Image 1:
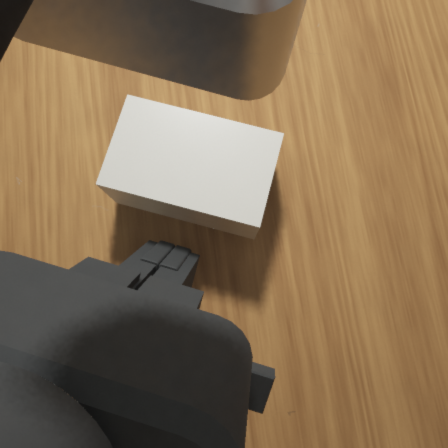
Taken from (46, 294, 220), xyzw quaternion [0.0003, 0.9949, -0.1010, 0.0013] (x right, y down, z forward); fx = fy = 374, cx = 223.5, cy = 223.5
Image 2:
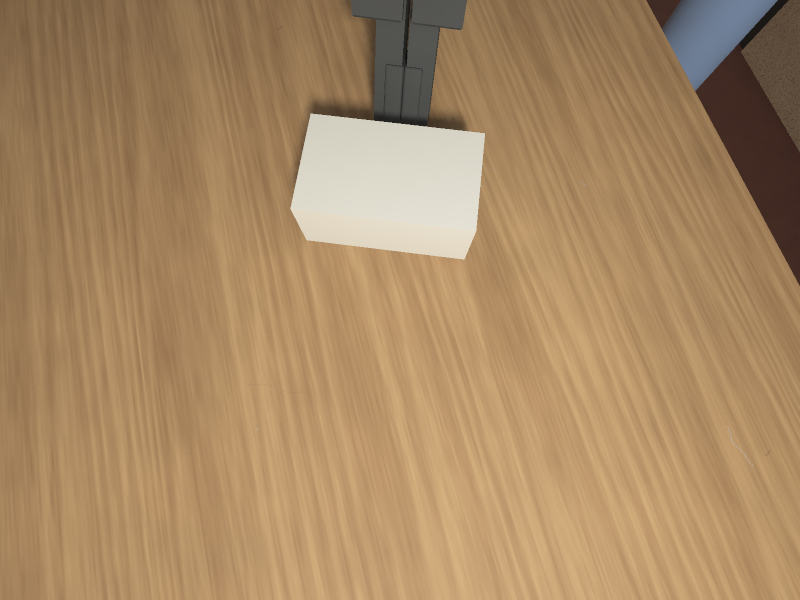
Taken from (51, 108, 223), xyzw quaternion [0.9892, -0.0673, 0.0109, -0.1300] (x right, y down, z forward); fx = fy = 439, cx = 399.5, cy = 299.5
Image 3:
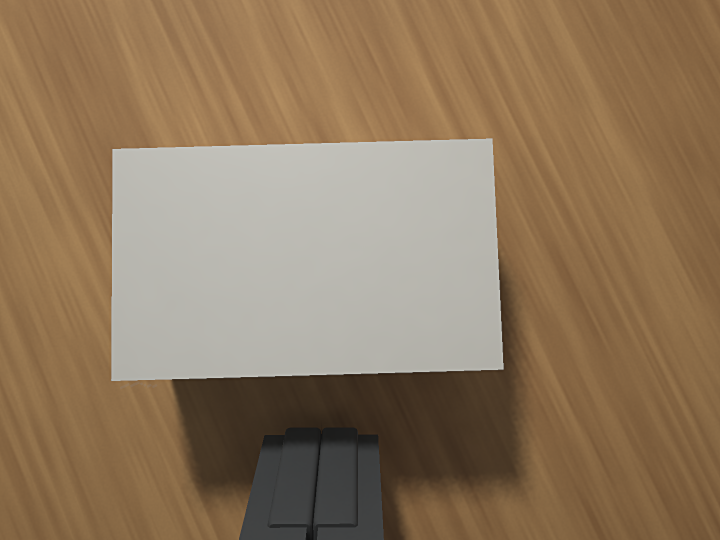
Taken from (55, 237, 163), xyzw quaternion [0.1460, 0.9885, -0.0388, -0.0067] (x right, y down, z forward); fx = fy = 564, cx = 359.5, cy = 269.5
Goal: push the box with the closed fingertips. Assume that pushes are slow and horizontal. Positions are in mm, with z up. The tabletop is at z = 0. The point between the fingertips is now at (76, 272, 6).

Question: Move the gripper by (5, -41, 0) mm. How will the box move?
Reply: It slides, and turns clockwise by about 15° (seen from above).

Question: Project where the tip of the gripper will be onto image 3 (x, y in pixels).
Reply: (262, 322)
